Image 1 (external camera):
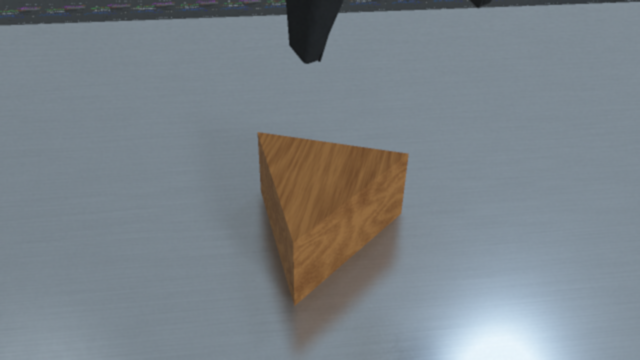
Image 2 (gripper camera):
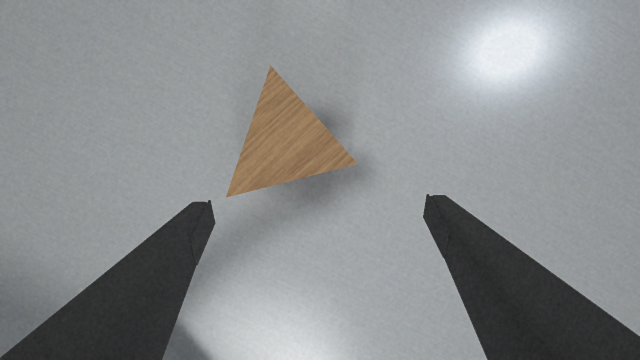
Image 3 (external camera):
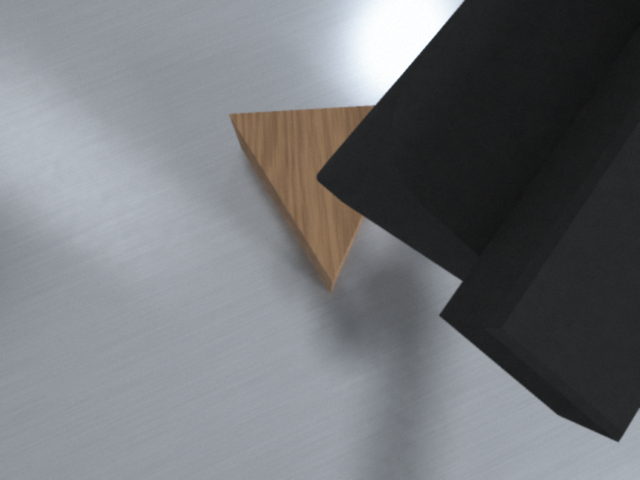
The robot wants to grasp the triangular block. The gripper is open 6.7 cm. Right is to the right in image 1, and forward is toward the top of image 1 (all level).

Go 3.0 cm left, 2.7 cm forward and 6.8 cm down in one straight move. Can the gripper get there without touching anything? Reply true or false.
true
